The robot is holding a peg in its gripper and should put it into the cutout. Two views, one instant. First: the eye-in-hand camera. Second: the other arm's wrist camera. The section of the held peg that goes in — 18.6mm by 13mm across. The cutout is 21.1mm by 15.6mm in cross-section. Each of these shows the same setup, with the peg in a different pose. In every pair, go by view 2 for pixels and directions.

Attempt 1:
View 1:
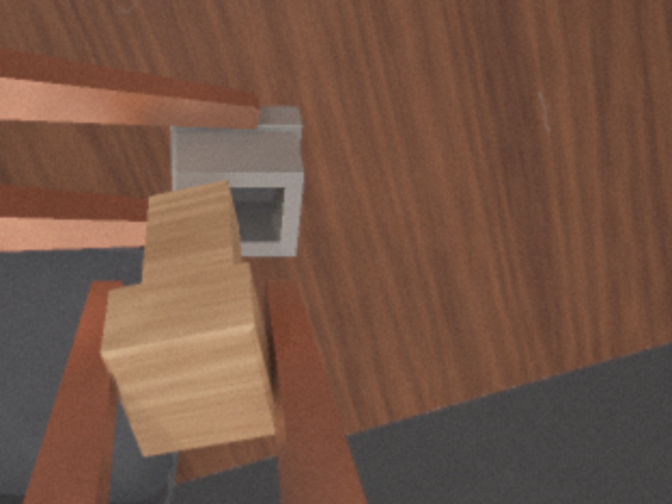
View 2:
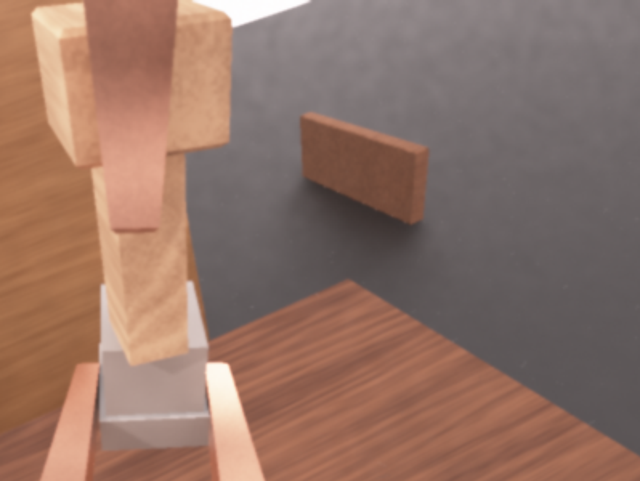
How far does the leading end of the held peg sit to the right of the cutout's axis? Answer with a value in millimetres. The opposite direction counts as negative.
-0.8
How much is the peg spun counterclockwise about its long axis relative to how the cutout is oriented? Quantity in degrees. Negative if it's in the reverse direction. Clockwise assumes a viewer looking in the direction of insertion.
14
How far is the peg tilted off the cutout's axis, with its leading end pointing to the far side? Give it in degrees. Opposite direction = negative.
0
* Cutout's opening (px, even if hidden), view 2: (150, 313)
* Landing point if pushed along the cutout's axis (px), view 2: (147, 338)

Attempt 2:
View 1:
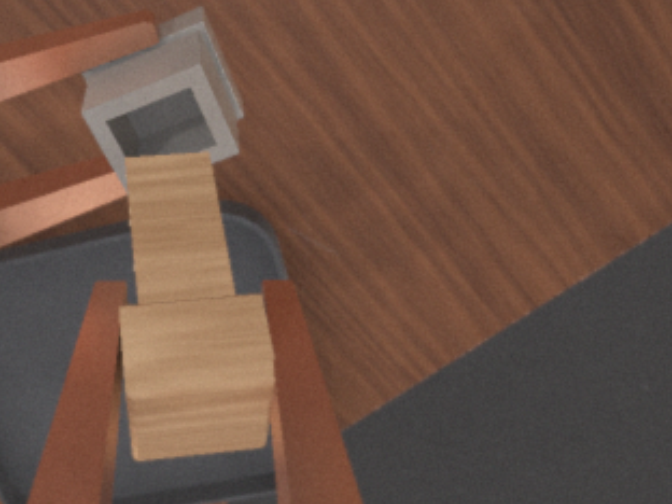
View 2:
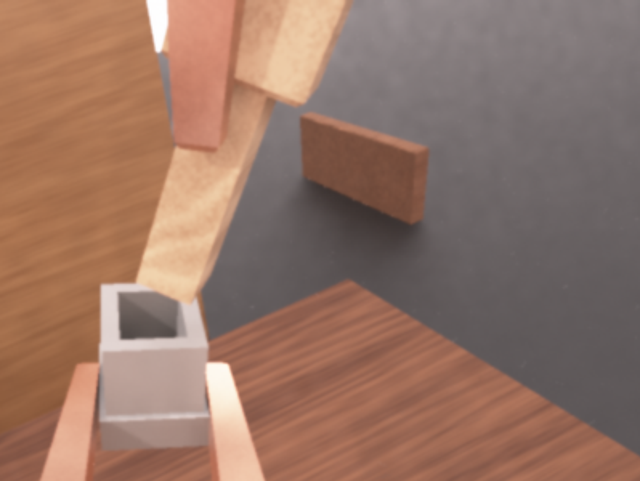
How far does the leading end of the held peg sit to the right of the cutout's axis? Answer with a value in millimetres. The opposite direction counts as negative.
5.6
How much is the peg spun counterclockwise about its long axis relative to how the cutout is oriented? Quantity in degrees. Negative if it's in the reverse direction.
-23
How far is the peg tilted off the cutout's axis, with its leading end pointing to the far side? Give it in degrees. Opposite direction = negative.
-2
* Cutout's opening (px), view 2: (150, 313)
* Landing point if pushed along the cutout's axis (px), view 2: (174, 314)

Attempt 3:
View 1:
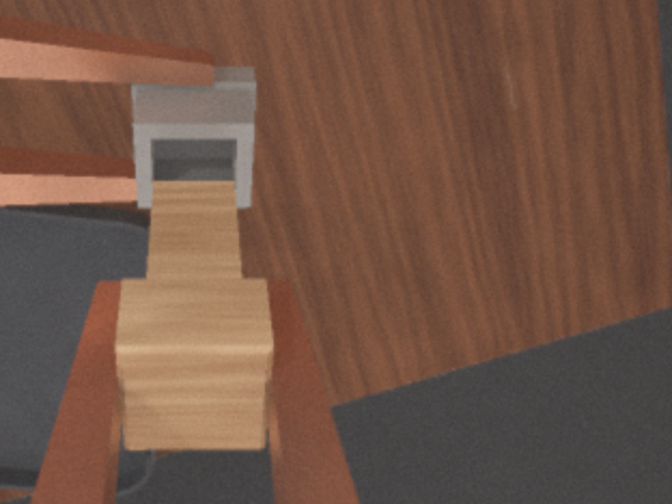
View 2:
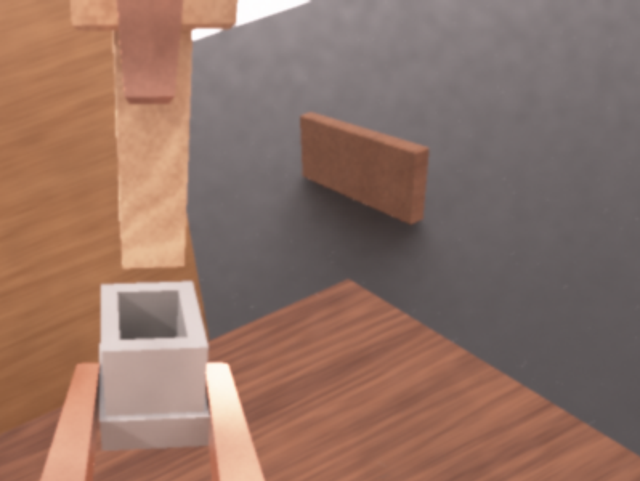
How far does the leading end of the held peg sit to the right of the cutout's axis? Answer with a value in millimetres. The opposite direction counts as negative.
0.0
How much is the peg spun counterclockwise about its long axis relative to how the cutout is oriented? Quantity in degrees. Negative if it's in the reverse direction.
0
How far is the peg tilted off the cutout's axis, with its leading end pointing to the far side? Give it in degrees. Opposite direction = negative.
0
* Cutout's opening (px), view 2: (150, 313)
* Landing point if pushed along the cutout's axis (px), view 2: (150, 313)

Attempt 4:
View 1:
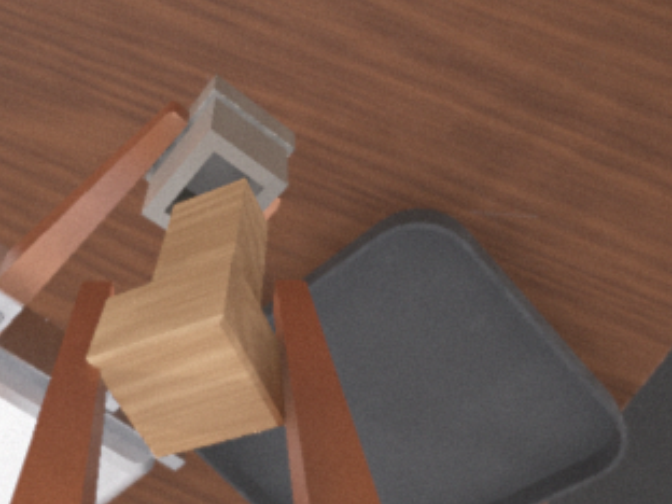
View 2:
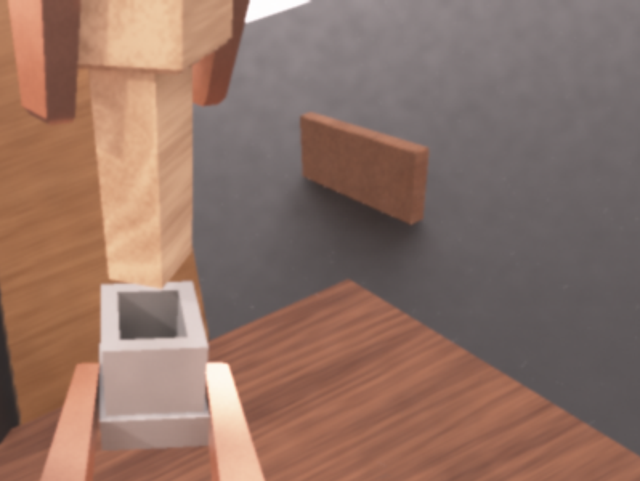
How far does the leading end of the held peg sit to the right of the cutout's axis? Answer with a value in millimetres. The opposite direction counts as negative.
0.3
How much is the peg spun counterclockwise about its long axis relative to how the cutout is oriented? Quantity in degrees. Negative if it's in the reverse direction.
-27
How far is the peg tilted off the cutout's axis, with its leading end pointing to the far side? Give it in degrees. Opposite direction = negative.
1
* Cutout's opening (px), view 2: (150, 313)
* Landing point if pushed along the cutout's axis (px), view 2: (151, 305)
